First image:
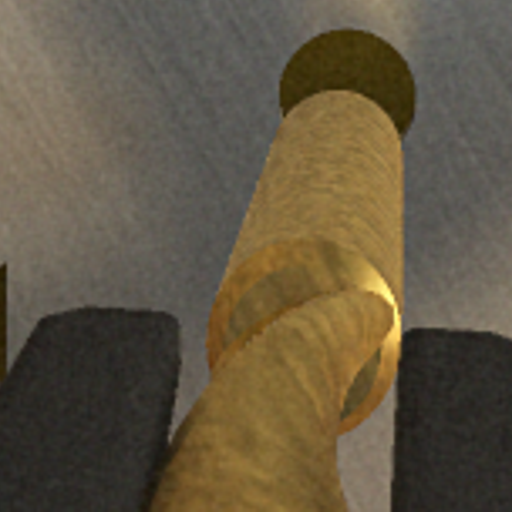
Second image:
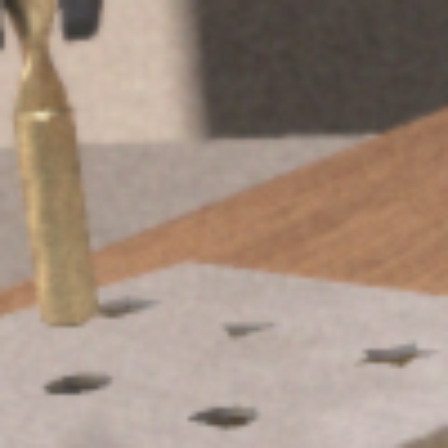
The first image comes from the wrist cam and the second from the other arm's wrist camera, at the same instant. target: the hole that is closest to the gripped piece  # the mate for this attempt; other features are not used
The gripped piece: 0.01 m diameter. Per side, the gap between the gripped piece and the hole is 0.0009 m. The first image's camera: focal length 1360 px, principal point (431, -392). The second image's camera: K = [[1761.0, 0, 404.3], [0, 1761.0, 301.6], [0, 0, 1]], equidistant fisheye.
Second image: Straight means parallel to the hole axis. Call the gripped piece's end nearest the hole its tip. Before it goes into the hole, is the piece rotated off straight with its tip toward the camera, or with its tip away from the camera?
It's rotated with its tip away from the camera.
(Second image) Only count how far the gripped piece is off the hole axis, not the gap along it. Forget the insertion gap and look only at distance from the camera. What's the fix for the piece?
Move it toward the camera.
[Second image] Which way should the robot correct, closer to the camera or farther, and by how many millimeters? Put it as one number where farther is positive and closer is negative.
-0.8 mm
